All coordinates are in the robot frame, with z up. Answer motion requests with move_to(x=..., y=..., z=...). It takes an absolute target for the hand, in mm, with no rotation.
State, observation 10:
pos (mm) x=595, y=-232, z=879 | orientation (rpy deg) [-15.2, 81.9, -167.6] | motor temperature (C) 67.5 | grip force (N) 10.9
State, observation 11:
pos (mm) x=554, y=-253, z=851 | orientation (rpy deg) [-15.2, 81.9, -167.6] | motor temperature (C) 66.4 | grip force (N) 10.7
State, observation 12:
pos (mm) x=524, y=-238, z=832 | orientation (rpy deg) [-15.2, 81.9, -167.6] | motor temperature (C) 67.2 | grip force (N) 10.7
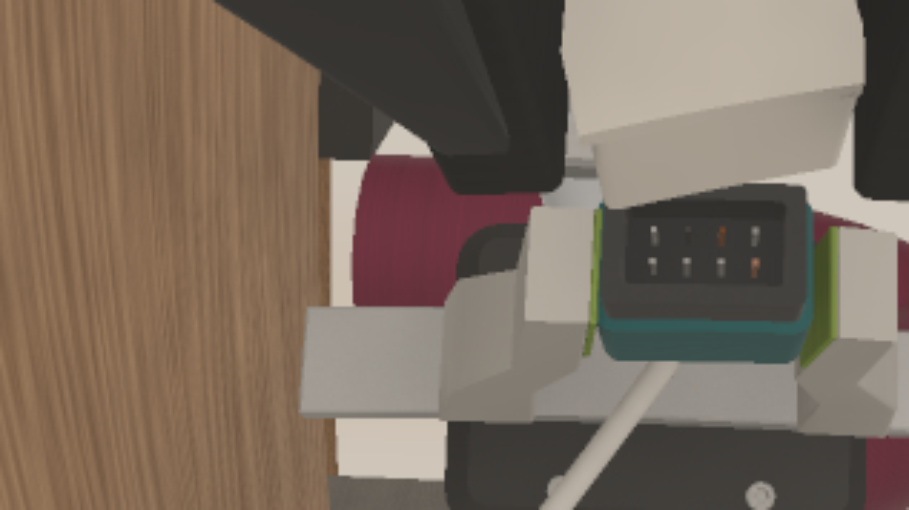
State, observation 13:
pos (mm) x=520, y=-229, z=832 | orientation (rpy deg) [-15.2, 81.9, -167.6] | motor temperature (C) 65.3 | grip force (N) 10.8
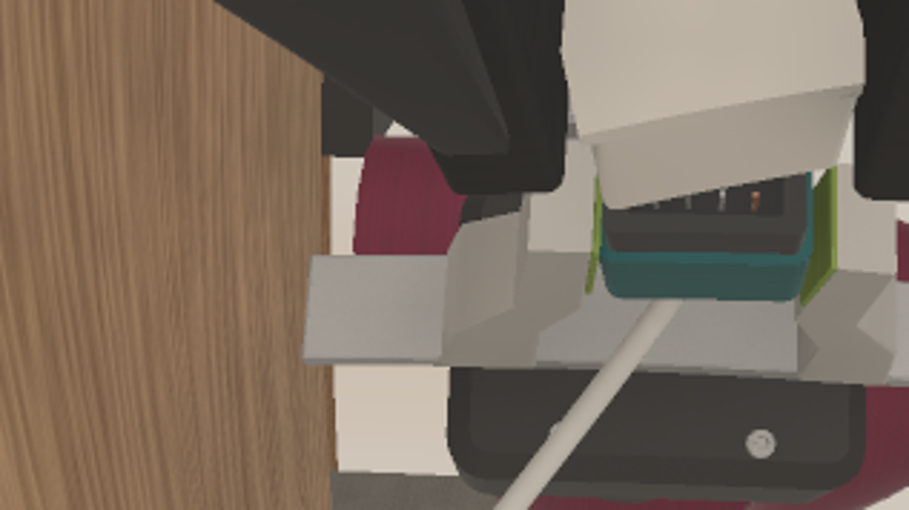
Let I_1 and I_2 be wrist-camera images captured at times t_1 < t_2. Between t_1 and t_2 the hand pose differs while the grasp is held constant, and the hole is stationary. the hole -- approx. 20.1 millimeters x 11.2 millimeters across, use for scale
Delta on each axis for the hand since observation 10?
x=-75, y=3, z=-47
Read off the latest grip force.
10.8 N
